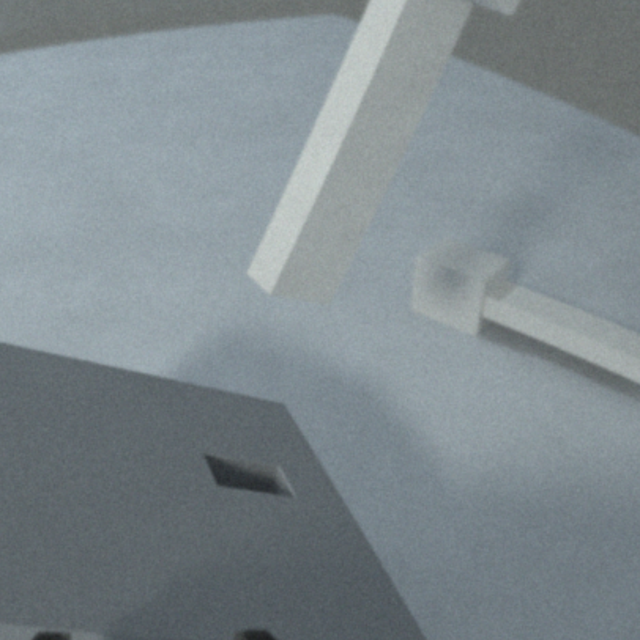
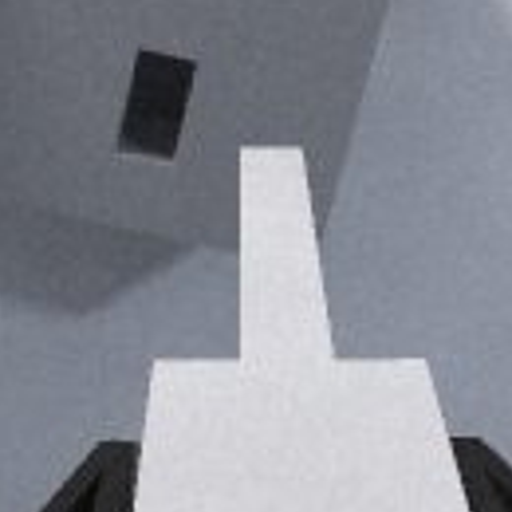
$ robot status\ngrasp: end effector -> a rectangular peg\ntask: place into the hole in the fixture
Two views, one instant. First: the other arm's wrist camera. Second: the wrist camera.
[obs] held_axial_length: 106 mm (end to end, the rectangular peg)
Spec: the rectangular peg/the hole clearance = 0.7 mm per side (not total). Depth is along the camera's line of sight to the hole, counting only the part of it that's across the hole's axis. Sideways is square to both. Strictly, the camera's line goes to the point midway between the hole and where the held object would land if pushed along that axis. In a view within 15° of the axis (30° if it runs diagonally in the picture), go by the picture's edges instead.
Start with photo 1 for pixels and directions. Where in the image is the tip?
x=288, y=289
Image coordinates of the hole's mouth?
x=249, y=474
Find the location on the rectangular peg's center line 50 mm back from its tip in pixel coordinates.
x=387, y=79
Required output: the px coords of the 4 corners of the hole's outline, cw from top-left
x=204, y=453, x=278, y=466, x=295, y=496, x=218, y=484
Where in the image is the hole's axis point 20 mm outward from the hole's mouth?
x=290, y=400
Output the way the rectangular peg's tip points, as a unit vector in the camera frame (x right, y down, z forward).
[-0.35, 0.83, 0.44]
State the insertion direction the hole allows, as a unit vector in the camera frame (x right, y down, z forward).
[-0.35, 0.83, 0.44]
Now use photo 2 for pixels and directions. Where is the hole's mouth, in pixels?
x=155, y=107
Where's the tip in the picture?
x=270, y=204
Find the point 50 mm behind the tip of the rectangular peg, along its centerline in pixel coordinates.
x=280, y=359
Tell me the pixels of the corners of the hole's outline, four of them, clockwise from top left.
x=138, y=49, x=197, y=63, x=173, y=164, x=115, y=151
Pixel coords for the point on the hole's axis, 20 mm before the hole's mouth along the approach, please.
x=148, y=142
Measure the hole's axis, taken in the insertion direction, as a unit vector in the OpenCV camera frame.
[0.00, -0.23, 0.97]
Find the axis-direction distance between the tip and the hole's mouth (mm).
36.0 mm
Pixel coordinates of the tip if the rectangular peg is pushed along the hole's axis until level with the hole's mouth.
x=265, y=133
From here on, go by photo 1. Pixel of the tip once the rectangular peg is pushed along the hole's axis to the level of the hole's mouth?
x=222, y=421
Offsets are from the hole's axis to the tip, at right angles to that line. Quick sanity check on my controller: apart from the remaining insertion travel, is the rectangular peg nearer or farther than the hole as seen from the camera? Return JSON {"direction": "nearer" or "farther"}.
{"direction": "farther"}
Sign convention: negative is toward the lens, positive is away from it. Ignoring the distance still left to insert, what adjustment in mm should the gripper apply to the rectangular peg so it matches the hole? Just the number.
-16.6
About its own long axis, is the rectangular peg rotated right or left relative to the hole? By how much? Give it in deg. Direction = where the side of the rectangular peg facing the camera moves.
Right, 14 deg
